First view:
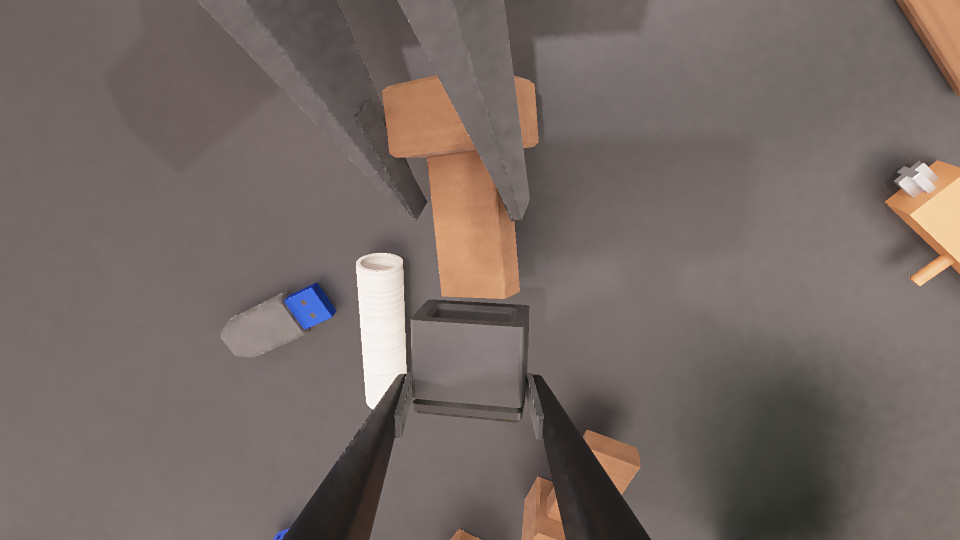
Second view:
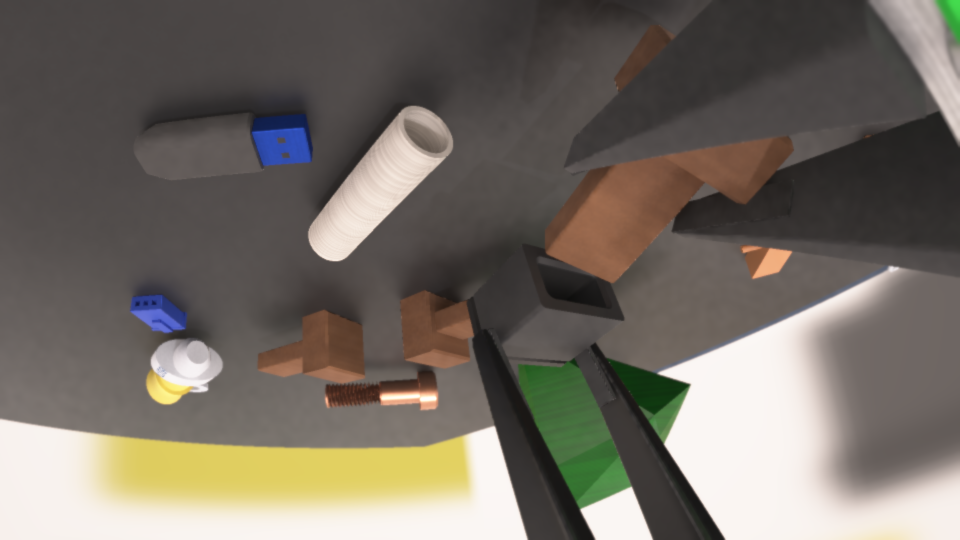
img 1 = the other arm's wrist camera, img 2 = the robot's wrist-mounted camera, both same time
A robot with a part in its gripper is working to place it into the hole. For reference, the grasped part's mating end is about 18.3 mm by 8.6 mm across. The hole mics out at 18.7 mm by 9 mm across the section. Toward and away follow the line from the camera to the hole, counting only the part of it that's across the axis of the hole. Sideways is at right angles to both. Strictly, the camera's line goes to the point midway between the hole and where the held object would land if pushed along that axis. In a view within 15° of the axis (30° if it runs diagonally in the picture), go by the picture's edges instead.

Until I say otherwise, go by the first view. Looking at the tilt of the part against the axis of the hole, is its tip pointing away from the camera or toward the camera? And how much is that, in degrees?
toward, 4°
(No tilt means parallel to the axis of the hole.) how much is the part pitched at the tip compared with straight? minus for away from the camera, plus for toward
+4°
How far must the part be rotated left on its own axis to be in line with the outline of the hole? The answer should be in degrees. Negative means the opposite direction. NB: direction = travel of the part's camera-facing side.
-21
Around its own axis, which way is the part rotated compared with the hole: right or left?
left
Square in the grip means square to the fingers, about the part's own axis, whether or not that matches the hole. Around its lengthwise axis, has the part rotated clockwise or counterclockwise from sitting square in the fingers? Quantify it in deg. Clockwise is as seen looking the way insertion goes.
clockwise, 2°
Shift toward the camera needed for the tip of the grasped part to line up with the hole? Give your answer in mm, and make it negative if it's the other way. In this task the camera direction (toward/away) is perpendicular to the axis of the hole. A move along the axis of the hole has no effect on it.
5.3
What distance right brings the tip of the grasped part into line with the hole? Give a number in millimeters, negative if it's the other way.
-1.9
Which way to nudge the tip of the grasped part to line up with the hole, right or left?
left
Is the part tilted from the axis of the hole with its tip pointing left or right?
right
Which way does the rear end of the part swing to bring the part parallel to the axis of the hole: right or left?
right
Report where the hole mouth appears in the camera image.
(472, 312)
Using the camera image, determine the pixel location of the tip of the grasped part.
(480, 293)
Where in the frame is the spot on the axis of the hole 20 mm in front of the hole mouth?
(473, 229)
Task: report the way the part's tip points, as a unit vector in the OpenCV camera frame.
[0.09, 0.98, 0.17]
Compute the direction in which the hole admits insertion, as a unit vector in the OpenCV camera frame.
[-0.01, 0.97, 0.23]
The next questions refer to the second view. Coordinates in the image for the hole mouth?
(575, 283)
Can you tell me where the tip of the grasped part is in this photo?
(580, 256)
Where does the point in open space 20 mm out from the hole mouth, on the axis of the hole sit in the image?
(639, 227)
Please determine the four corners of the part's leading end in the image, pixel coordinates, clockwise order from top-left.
(544, 228), (611, 258), (614, 284), (545, 253)
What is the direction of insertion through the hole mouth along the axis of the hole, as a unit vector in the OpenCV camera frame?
[-0.54, 0.57, 0.62]
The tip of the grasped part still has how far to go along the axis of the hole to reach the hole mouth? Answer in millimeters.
3.1 mm
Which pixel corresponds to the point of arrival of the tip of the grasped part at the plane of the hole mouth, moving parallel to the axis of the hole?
(571, 264)
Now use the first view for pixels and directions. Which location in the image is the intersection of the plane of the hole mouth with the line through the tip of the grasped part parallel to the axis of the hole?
(480, 305)
